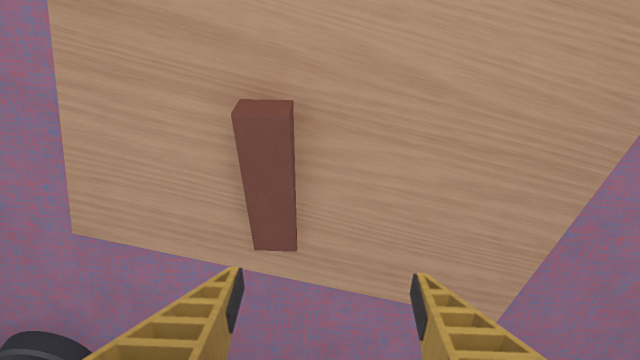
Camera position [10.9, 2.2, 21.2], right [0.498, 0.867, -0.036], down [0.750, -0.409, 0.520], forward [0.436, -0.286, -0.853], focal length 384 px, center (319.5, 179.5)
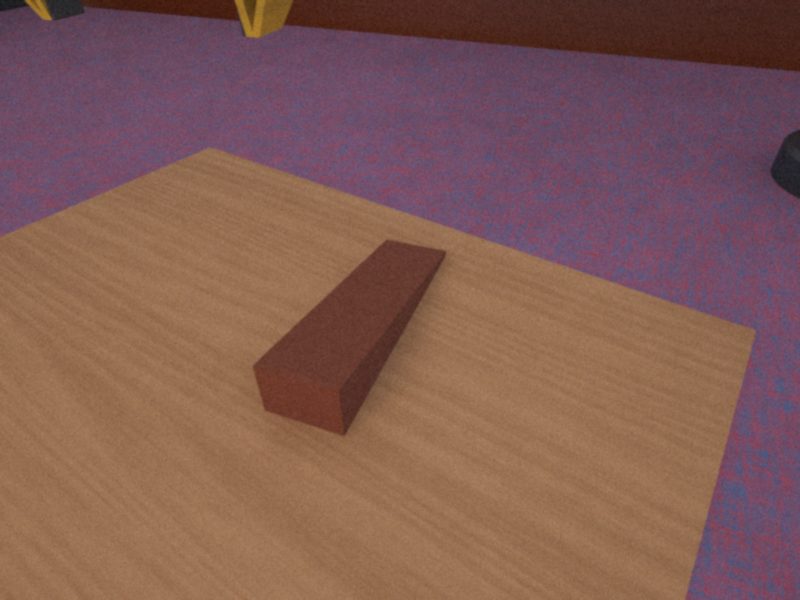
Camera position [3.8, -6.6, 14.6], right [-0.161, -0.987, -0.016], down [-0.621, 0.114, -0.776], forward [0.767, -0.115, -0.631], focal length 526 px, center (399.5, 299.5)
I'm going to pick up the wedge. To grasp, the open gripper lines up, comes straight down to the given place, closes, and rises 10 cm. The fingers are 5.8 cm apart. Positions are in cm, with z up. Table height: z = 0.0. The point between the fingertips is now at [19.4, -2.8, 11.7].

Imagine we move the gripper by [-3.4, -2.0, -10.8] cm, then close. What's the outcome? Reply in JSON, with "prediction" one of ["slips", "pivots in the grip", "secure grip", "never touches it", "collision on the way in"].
{"prediction": "secure grip"}

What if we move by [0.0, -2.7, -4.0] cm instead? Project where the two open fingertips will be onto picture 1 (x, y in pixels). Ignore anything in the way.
[214, 232] and [341, 236]

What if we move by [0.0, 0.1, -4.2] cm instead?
[264, 206] and [396, 210]

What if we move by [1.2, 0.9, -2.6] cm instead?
[291, 241] and [433, 246]

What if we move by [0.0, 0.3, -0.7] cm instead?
[253, 261] and [414, 267]

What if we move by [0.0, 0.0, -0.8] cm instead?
[247, 262] and [407, 267]

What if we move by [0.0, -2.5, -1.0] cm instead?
[197, 280] and [346, 285]

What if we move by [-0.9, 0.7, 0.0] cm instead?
[245, 253] and [421, 259]

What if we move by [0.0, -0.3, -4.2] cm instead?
[258, 210] and [389, 213]
